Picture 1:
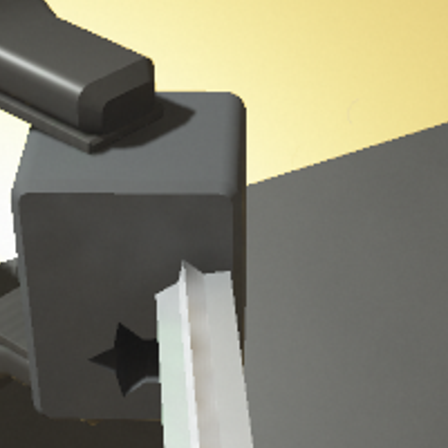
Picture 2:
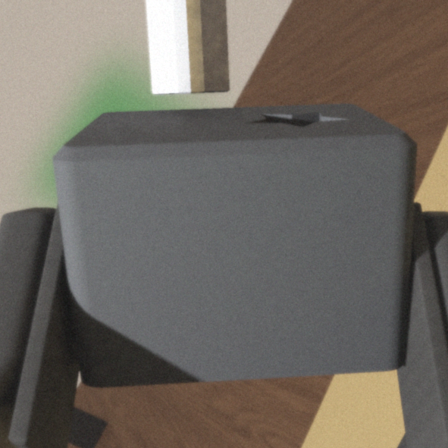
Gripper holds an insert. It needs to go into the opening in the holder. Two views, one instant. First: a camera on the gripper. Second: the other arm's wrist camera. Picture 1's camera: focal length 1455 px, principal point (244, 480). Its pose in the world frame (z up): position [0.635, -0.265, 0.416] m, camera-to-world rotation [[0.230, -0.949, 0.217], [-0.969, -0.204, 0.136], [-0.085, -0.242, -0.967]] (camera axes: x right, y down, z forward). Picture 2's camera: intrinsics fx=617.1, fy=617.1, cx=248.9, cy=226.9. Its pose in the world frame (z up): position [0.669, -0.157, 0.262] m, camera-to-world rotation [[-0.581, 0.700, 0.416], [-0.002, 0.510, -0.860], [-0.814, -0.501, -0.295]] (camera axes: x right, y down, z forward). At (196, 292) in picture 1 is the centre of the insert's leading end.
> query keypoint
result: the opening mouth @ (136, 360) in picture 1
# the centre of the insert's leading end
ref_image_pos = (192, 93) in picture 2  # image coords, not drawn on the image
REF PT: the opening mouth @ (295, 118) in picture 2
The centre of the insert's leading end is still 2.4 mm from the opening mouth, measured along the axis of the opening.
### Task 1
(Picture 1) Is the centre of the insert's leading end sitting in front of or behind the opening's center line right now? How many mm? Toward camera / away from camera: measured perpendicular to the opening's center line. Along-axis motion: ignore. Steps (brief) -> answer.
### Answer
Picture 1: tip at (196, 292), opening at (136, 360)
Picture 2: tip at (192, 93), opening at (295, 118)
Let g be the gap along the axis, d the offset away from picture 1's camera, and s the offset to the right in picture 1
s ≈ 6.5 mm
In picture 1 it looks -9.1 mm out along the axis: 0.58 g + 0.81 d - 0.02 s = -9.1
In picture 2 it looks 3.3 mm out along the axis: 0.99 g + 0.14 s = 3.3
Solving: g = 2.4 mm, d = -12.8 mm
Answer: in front, 12.8 mm
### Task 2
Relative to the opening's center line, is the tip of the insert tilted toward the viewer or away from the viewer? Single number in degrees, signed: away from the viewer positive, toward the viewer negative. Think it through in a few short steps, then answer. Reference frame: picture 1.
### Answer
Tip at (196, 292)
20 mm back along its center line: (206, 390)
If it were straight, that would be at (188, 391)
The difference has a component of 2.2 px toward the viewer
At about 7.4 px/mm, that's 2.2 / 7.4 = 0.3 mm
Its back end leans asin(0.3 / 20) = 1° that way, so its tip points away from the viewer
Answer: 1
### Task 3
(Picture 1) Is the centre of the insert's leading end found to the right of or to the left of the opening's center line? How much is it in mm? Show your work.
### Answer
Tip at (196, 292), opening at (136, 360)
Gap along the axis ≈ 2.4 mm
Pushed straight in, it lands at (197, 281)
Its miss has a component of 52.8 px to the right
Scale that way ≈ 8.11 px/mm
Offset = 52.8 / 8.11 = 6.5 mm
Answer: right, 6.5 mm
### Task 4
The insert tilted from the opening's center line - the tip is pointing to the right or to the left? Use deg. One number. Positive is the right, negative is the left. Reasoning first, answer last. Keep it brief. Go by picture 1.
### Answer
Tip at (196, 292)
20 mm back along its center line: (206, 390)
If it were straight, that would be at (188, 391)
The difference has a component of 17.1 px to the right
At about 9.17 px/mm, that's 17.1 / 9.17 = 1.9 mm
Its back end leans asin(1.9 / 20) = 5° that way, so its tip points to the left
Answer: -5
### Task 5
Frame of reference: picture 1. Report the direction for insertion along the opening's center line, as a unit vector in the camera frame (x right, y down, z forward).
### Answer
[0.02, -0.64, 0.77]
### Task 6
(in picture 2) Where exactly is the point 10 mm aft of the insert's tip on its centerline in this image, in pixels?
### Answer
(187, 8)
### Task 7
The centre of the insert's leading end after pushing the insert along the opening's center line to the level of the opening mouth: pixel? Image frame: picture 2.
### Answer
(193, 113)
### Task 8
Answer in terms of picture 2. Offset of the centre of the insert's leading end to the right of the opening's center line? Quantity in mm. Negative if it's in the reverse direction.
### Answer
-12.2
